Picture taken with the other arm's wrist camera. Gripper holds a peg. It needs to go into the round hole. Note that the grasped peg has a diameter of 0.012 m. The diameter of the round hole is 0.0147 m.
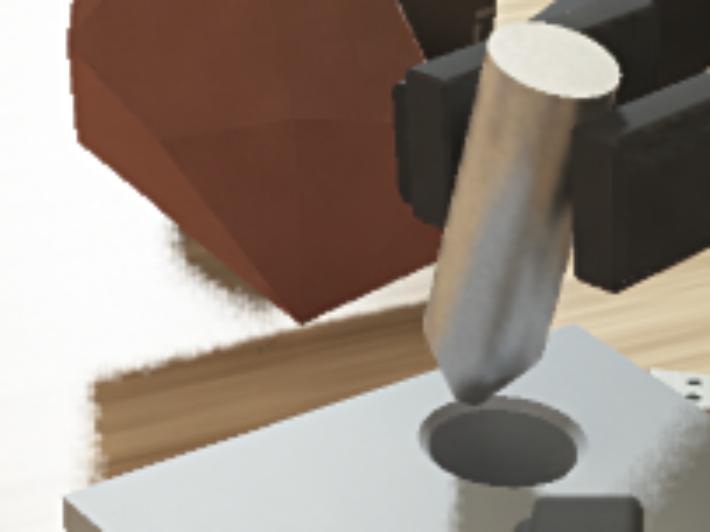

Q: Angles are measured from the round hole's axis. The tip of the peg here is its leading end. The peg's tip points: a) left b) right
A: a
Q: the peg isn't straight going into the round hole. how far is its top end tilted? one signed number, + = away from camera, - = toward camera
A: -6°
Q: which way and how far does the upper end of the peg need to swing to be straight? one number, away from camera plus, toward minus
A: +6°
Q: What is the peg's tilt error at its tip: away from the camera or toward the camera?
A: The tip is off by 6° away from the camera.
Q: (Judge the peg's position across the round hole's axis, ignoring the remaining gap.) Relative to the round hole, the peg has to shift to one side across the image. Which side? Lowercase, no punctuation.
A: right
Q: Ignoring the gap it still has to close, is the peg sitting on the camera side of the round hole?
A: No
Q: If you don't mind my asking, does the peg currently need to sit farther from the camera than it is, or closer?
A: closer
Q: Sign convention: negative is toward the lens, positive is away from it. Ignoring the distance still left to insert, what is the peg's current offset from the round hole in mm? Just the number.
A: 4
